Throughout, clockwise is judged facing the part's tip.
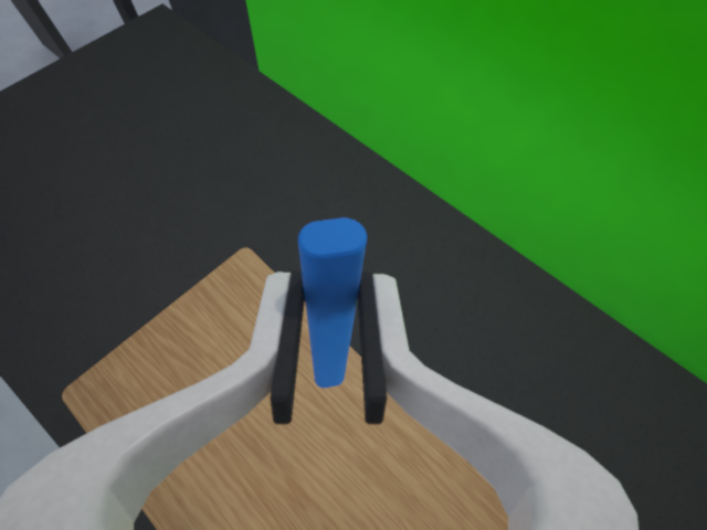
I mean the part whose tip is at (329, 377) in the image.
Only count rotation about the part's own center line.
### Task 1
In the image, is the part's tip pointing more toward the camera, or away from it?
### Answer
Away
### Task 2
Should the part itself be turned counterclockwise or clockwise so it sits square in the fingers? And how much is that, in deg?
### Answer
11° counterclockwise
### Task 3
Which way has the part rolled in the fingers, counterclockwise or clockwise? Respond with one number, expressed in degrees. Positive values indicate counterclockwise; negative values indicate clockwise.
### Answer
-11
